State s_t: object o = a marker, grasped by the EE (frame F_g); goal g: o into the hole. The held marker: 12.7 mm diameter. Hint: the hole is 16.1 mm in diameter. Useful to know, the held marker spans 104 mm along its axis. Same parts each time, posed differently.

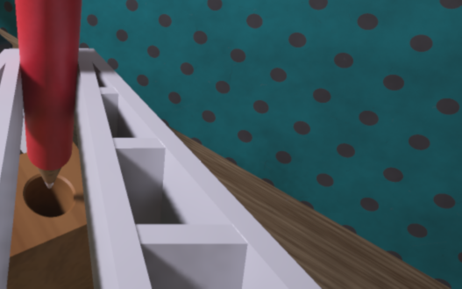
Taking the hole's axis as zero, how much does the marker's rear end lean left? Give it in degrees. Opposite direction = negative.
4
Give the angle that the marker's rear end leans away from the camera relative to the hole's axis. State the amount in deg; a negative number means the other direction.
-15
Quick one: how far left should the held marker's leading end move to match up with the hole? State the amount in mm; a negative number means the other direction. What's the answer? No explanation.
0
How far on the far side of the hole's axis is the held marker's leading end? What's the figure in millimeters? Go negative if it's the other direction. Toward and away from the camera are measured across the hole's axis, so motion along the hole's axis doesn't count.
-2
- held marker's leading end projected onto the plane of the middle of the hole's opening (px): (47, 198)

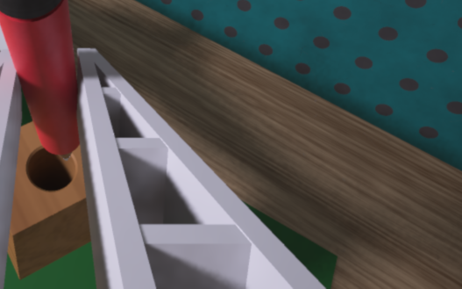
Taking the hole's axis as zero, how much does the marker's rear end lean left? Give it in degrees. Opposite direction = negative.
5
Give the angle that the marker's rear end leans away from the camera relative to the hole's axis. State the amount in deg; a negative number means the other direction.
-10
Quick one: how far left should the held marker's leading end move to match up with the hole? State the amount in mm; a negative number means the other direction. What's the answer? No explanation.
5
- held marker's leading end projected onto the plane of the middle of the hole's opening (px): (66, 167)

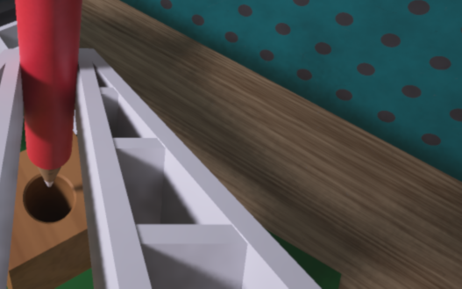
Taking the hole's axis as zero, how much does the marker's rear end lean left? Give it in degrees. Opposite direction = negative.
0
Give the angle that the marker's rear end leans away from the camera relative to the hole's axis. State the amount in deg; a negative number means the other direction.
-1
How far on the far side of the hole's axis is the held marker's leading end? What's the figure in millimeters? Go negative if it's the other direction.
1
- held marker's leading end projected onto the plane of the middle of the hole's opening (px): (49, 193)

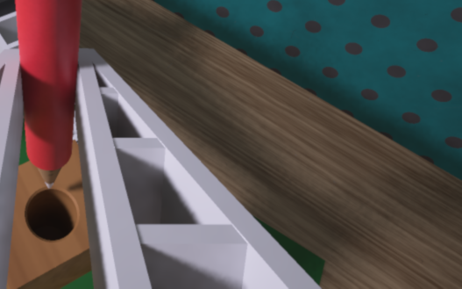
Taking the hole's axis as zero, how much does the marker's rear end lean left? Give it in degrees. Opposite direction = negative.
3
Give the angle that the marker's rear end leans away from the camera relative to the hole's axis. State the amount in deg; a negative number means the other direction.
4
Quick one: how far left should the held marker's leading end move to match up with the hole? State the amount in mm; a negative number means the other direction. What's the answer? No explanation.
-2
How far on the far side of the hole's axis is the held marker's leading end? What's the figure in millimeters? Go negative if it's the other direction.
6
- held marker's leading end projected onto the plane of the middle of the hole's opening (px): (48, 192)

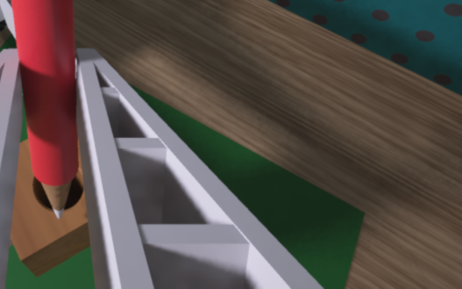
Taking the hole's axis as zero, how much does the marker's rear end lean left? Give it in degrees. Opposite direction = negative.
-1
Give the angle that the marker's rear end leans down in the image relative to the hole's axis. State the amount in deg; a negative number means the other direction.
-20
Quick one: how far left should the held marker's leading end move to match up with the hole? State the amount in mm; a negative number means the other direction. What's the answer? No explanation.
0
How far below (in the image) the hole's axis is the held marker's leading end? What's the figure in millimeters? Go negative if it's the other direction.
11
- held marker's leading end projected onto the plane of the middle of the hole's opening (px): (60, 221)

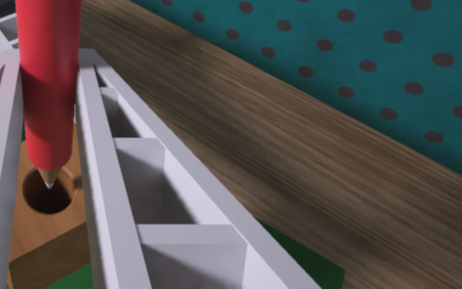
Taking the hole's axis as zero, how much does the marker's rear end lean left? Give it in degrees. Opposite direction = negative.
0
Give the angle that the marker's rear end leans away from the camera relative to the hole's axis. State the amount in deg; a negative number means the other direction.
0
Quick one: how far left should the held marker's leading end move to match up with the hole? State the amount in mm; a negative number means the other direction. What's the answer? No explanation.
0
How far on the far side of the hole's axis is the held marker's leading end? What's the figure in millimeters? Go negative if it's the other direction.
0
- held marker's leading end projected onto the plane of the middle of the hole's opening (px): (49, 188)

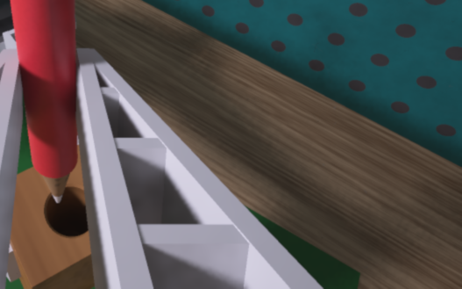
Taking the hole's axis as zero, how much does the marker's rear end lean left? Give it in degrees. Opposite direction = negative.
2
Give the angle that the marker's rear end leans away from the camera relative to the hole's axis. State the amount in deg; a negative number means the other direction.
7
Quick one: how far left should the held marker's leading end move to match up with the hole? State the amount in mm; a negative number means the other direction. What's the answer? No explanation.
-4
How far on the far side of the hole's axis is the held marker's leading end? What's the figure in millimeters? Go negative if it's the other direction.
0
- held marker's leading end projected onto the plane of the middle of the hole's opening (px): (58, 209)

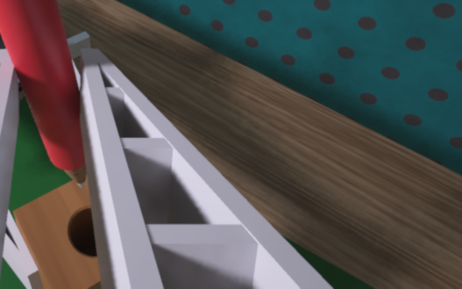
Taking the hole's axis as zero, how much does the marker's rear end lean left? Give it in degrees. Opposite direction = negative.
8
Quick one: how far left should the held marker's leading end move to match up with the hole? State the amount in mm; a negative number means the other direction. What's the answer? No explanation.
-4
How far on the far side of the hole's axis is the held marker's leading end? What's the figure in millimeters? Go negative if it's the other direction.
6
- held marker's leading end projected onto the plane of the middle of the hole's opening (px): (81, 211)
